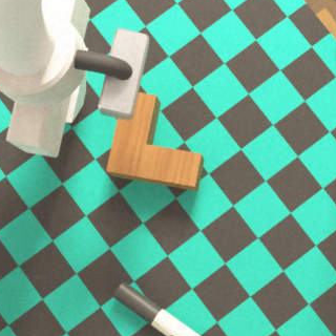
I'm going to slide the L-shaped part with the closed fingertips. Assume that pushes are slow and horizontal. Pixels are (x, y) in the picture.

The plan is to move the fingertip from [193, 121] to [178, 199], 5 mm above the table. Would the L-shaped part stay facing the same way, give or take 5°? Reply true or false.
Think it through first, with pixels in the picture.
In the picture, it goes mostly down.
The center of mass is at [149, 148].
The push's line passes right of the center of mass.
Pushing down, right of the center of mass, turns it clockwise.
Answer: false
